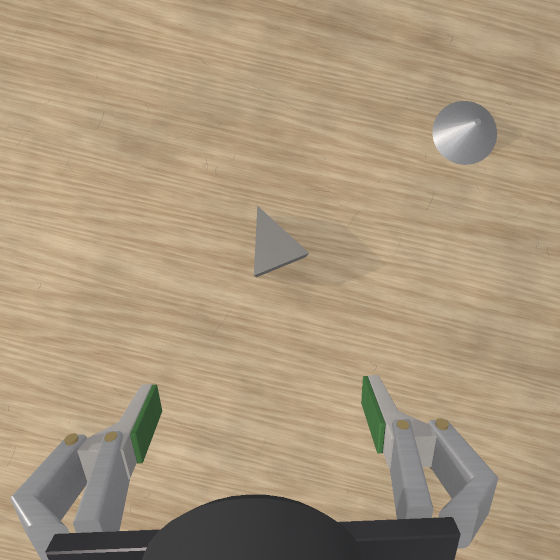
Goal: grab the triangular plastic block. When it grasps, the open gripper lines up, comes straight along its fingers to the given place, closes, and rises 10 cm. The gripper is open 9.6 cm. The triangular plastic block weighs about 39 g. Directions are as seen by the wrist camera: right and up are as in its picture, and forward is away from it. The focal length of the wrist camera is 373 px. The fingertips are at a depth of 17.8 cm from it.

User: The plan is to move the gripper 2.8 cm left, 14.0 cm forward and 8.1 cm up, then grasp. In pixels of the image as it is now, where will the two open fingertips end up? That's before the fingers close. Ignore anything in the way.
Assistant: [180, 250] and [292, 245]

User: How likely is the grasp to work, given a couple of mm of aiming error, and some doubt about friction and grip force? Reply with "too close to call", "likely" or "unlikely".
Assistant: unlikely

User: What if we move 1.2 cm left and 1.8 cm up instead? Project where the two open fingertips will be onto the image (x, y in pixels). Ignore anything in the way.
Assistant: [135, 360] and [337, 352]

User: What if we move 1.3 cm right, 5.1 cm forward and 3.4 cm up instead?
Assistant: [208, 316] and [365, 310]
